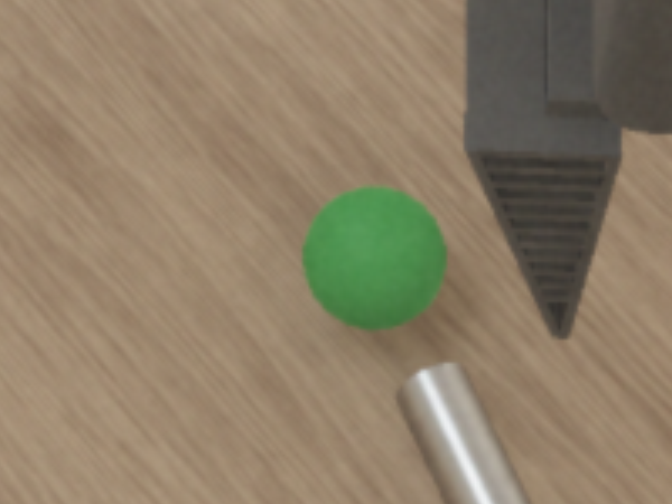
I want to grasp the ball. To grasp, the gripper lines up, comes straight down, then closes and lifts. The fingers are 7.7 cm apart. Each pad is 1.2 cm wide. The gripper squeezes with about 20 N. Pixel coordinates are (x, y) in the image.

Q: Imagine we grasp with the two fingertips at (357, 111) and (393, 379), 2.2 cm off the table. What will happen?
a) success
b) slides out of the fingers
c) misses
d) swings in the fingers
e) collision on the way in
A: a
